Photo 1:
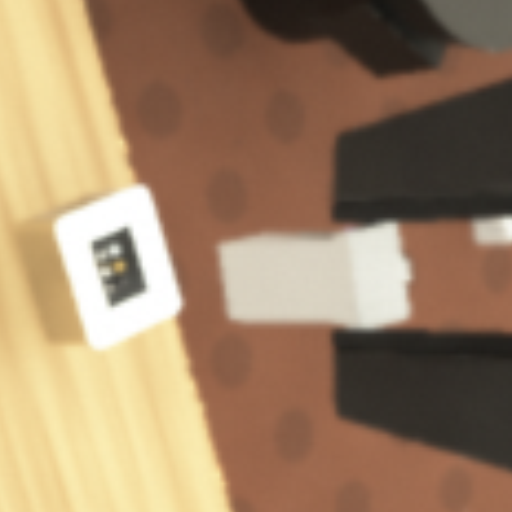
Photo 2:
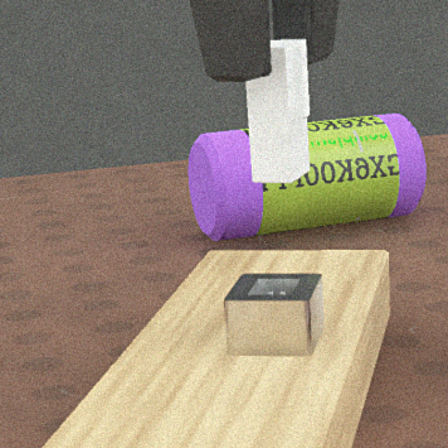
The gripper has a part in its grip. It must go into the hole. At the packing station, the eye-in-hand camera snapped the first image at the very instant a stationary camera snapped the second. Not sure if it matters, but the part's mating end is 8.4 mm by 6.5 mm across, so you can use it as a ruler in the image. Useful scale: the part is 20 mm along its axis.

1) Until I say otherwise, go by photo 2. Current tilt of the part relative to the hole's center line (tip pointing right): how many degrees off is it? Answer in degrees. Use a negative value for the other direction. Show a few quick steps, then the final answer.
Tip at (281, 177)
20 mm back along its center line: (273, 45)
If it were straight, that would be at (275, 45)
The difference has a component of 1.5 px left
At about 6.65 px/mm, that's 1.5 / 6.65 = 0.2 mm
Its tail end leans asin(0.2 / 20) = 1° that way, so its tip points right
=> 1

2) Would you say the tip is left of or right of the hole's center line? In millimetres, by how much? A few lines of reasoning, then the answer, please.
Tip at (281, 177), hole at (274, 286)
Gap along the axis ≈ 18.4 mm
Pushed straight in, it lands at (287, 291)
Its miss has a component of 12.5 px right
Scale that way ≈ 6.2 px/mm
Offset = 12.5 / 6.2 = 2.0 mm
=> right, 2.0 mm

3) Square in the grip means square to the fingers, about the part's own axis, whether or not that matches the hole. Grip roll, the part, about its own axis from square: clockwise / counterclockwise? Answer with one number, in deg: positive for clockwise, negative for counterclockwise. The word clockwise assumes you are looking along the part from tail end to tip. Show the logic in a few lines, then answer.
Across its tip, its midline runs from (261, 177) to (301, 177)
Square in the fingers, that would run from (263, 176) to (299, 178)
So it's rolled about 11° counterclockwise
=> -11

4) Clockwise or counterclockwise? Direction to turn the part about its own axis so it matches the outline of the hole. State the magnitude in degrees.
counterclockwise, 9°

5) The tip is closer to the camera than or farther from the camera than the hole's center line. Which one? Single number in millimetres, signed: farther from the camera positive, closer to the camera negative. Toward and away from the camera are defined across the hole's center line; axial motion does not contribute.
-2.9

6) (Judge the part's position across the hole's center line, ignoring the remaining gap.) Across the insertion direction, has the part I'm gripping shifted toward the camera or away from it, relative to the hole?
It has shifted toward the camera.
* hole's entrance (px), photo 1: (119, 266)
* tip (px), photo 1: (244, 277)
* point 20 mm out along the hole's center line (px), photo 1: (232, 263)
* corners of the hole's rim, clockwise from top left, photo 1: (86, 240), (131, 221), (152, 292), (107, 312)
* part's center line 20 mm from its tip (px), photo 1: (376, 275)
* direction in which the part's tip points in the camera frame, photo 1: [-0.62, 0.00, 0.79]
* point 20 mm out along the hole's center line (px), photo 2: (268, 164)
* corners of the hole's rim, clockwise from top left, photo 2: (258, 278), (300, 279), (291, 294), (247, 294)
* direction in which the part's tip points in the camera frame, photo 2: [0.05, 0.94, 0.33]
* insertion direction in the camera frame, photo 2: [0.04, 0.95, 0.32]
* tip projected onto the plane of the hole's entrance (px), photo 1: (141, 279)
